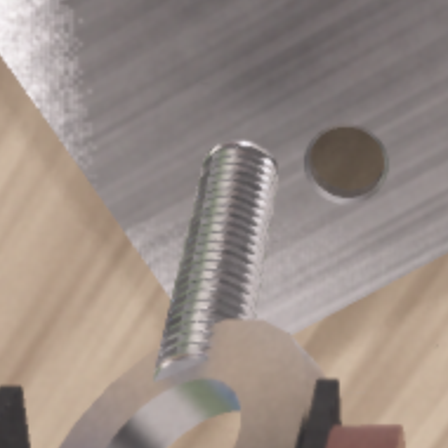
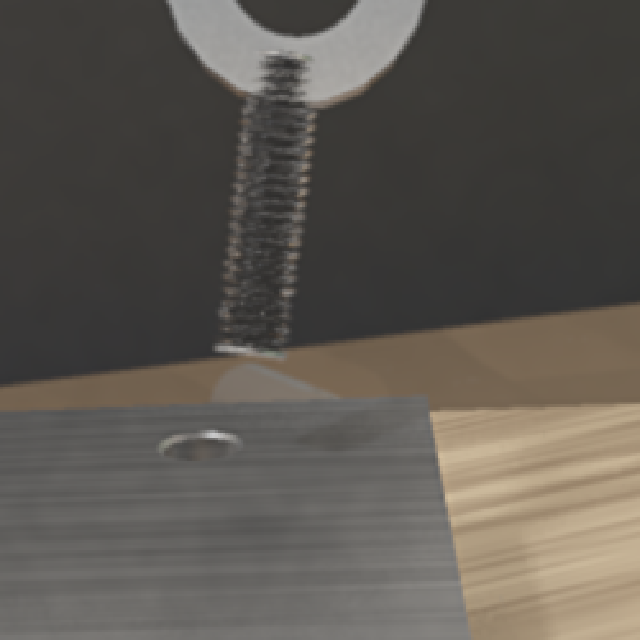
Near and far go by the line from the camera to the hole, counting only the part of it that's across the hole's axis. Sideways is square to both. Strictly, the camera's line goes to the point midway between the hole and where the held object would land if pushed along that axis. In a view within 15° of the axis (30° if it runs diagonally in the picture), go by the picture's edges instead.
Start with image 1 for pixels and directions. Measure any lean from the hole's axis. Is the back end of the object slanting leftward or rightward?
It slants rightward.
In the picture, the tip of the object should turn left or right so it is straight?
right
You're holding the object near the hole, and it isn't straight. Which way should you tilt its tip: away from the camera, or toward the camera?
away
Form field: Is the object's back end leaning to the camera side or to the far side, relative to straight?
The back end leans 19° to the far side.
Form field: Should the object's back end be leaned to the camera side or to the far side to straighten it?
The back end should be leaned 19° to the camera side.
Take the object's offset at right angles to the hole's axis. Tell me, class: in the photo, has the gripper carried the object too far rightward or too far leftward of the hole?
It has carried it too far leftward.
